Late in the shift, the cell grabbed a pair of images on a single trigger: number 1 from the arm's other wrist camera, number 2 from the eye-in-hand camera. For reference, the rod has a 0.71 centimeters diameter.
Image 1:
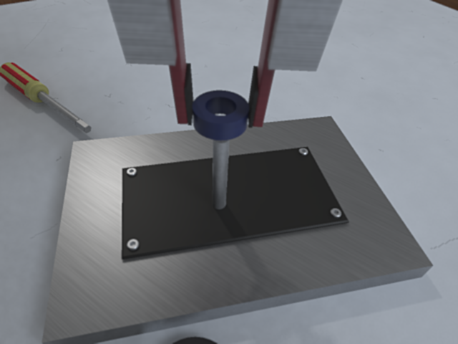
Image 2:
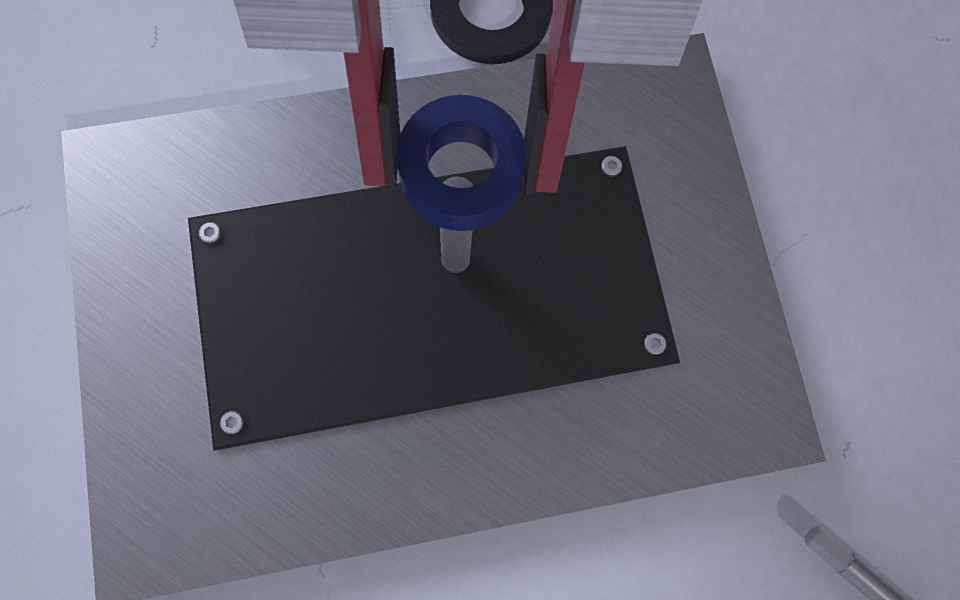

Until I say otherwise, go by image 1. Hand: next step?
It's lined up and straight, so slide it straight on.
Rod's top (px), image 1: [221, 137]
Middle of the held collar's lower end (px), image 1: [220, 123]
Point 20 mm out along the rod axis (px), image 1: [222, 97]
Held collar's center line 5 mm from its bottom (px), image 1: [220, 113]
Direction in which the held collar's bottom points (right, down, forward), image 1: [-0.05, 0.69, 0.72]
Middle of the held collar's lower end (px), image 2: [461, 173]
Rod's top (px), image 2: [457, 193]
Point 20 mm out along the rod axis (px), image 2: [457, 150]
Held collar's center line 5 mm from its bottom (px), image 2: [461, 162]
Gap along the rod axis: 8.4 mm
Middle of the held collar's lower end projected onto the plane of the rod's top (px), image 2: [460, 190]
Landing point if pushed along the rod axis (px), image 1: [219, 138]
